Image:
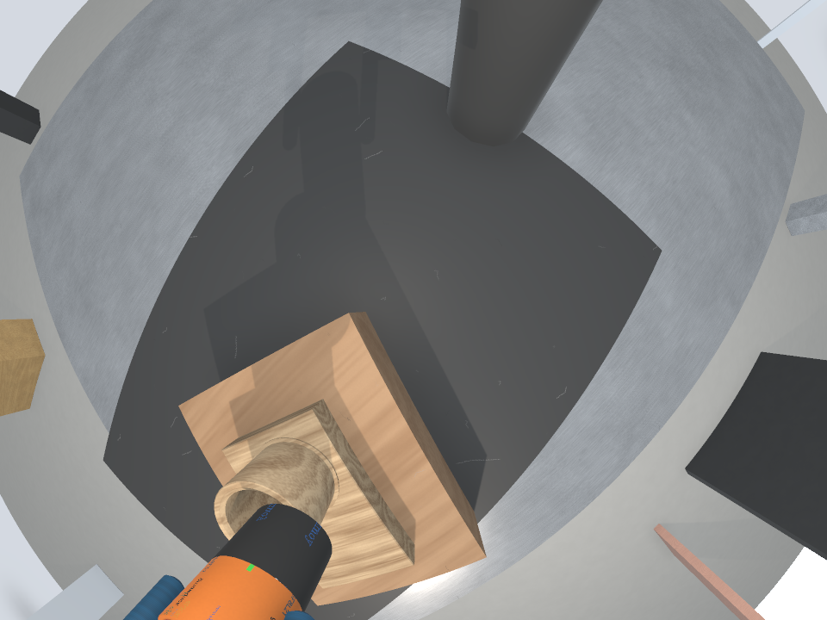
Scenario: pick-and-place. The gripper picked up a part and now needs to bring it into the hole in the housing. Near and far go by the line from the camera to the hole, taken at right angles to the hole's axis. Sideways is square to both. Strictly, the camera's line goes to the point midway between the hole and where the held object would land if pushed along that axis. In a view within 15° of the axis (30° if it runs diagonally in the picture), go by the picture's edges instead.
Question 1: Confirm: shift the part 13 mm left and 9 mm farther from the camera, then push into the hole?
Not yet. Tilt the part's back end 3 degrees right and 4 degrees closer to the camera, pivoting on its tip. Then make that move, and slide it straight in.
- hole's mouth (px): (259, 527)
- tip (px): (291, 537)
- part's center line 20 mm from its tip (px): (269, 570)
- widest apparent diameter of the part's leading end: 87 px
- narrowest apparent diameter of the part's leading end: 52 px
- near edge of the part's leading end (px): (307, 513)
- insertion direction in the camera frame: [0.01, 0.00, 1.00]
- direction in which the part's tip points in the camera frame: [0.10, -0.04, 0.99]
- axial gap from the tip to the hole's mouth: 3 mm
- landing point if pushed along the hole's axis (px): (294, 532)
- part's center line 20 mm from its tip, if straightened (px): (273, 570)
